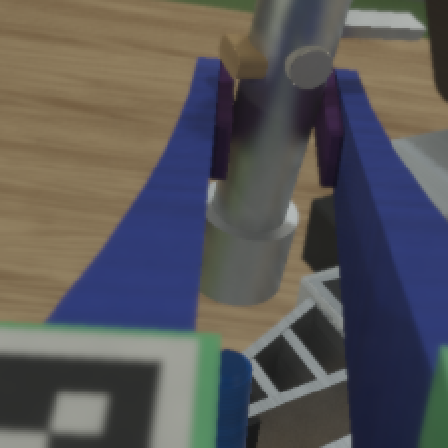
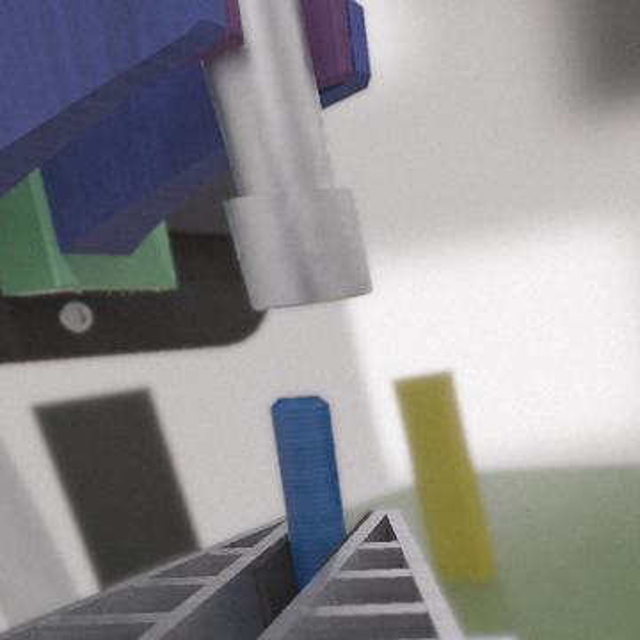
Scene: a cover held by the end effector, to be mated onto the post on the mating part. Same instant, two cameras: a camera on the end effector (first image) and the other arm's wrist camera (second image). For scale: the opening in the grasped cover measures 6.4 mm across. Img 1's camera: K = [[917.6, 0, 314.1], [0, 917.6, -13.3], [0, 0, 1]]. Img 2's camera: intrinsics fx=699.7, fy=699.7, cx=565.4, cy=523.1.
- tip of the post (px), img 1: [227, 362]
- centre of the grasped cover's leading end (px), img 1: [232, 273]
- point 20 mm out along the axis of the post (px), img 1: [238, 216]
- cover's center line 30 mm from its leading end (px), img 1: [292, 44]
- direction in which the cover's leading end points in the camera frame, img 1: [-0.24, 0.91, 0.35]
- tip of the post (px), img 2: [298, 396]
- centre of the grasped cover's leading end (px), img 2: [315, 301]
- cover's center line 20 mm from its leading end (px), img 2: [256, 56]
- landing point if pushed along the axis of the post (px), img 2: [327, 396]
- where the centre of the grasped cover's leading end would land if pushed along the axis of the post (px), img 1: [227, 335]
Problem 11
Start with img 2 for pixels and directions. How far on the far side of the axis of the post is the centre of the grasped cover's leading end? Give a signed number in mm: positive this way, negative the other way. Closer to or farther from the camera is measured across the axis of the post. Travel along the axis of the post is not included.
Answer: -3
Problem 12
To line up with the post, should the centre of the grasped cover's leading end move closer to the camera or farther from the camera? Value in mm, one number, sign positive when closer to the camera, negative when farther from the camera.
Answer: -3
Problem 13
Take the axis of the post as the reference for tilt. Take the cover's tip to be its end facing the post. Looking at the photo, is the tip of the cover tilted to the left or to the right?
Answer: To the right.
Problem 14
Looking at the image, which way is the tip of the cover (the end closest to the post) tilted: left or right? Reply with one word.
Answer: right
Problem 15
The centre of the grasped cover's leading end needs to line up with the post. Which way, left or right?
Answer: left
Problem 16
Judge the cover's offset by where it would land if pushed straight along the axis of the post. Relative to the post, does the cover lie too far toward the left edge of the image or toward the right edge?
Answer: It lies too far toward the right edge.
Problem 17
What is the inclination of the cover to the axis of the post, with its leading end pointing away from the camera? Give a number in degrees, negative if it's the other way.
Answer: 5.2
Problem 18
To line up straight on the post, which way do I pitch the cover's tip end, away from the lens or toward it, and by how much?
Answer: Toward the lens, 5.2°
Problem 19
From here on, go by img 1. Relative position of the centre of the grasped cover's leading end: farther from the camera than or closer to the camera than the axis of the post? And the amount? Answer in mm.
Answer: farther, 4 mm
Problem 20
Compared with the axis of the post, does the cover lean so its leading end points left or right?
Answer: left
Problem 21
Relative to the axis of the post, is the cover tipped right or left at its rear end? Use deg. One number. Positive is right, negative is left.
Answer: 8.4
